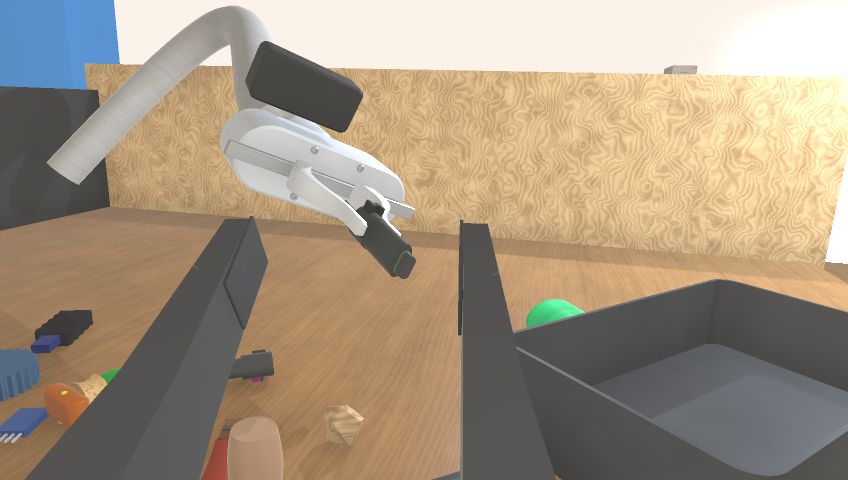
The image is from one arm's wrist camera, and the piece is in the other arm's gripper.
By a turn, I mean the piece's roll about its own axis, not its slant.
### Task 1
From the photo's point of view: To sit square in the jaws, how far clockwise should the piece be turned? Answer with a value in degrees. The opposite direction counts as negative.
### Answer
0
